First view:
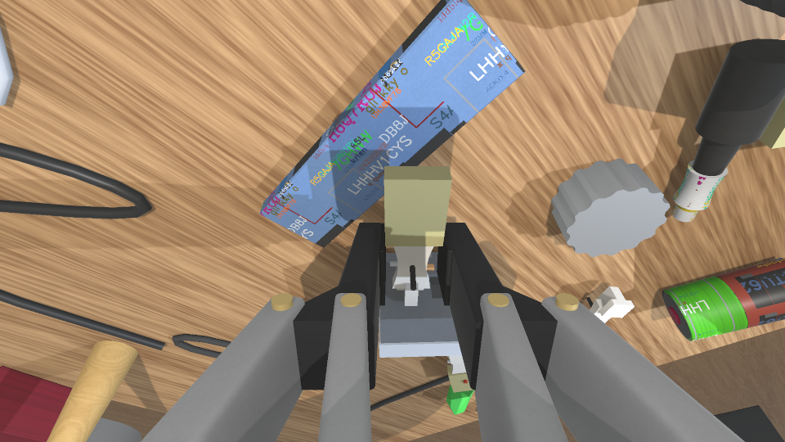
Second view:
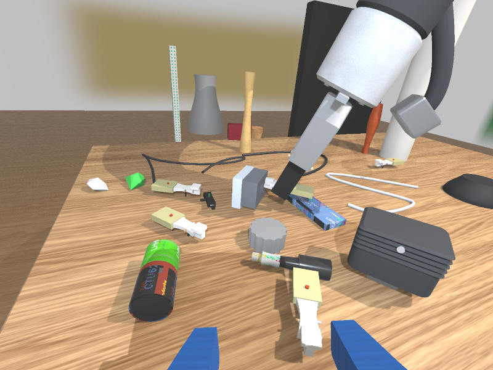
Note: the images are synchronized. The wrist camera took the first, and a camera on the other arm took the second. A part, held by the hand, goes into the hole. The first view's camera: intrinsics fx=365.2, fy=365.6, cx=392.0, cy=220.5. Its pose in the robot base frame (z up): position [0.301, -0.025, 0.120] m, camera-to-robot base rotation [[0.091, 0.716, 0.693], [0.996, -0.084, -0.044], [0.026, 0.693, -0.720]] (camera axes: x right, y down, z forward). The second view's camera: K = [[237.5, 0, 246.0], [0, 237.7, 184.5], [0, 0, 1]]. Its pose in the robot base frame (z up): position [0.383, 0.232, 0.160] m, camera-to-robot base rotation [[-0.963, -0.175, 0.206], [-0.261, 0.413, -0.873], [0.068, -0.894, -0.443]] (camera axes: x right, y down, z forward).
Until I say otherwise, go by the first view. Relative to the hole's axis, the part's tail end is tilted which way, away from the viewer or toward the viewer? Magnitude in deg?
away, 1°
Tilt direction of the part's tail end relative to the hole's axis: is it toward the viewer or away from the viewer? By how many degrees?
away, 1°
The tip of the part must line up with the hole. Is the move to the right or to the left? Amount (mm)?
right, 10.3 mm
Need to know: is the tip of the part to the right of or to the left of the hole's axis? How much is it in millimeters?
left, 10.3 mm
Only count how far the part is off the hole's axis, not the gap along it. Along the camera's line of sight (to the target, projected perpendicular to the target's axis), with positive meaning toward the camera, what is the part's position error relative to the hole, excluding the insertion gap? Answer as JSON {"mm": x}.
{"mm": 6.6}
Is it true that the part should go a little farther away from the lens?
Yes
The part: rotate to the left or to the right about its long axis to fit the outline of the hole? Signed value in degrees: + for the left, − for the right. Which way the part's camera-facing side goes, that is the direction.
-2
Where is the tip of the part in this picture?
[410, 294]
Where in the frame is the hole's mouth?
[437, 286]
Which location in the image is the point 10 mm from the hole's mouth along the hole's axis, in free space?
[439, 270]
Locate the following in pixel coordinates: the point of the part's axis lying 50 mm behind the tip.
[416, 193]
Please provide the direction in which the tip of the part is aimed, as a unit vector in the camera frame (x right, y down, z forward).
[0.00, 0.74, 0.68]
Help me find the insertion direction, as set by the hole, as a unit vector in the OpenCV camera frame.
[0.00, 0.72, 0.69]
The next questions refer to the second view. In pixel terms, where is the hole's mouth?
[261, 188]
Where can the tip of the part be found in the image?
[265, 181]
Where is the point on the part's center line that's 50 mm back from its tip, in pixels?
[306, 191]
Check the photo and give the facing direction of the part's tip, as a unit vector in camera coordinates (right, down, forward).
[-0.93, -0.23, 0.28]
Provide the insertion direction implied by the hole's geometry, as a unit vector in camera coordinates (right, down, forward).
[-0.93, -0.21, 0.28]
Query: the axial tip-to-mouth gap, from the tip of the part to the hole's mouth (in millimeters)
1.2 mm
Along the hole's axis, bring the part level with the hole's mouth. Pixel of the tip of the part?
[264, 181]
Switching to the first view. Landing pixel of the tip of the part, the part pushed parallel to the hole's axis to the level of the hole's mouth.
[410, 296]
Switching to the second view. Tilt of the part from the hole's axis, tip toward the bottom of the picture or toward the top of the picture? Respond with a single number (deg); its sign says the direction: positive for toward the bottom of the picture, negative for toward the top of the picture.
-1
